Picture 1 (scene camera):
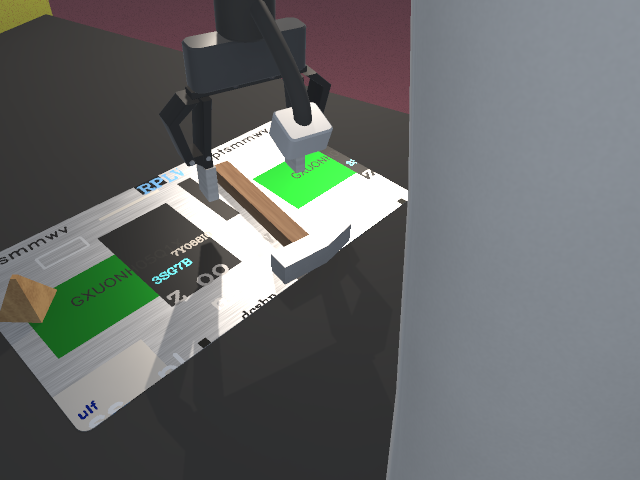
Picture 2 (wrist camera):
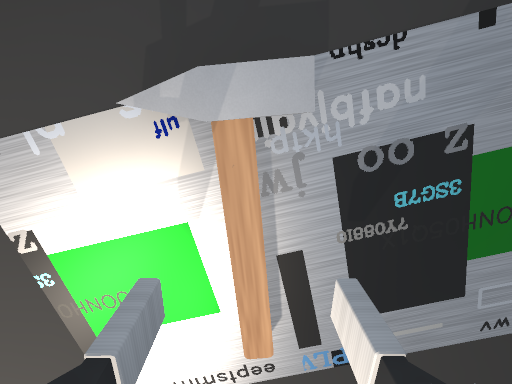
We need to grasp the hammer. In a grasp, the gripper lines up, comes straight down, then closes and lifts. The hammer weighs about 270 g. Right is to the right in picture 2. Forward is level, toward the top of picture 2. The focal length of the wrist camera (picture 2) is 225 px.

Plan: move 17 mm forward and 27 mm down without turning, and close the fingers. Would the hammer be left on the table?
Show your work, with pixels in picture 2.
Open fingertips: [177, 239] and [320, 240]
Their height above the table: 8 mm
Way in: clear.
The fingers overlap it by 8 mm from their tips.
Width at the pads: 21 mm
Once gripped, the pads press on it head-on.
Weight: about 270 g
Center of mass: [237, 115], 69 mm horizontally from the middle of where it's gripped
The pads can hold that.
Answer: No.

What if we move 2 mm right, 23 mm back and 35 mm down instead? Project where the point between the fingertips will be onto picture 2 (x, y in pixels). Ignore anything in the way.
[252, 286]

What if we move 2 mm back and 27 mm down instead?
[249, 267]

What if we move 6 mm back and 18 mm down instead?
[249, 283]

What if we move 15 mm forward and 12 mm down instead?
[248, 257]
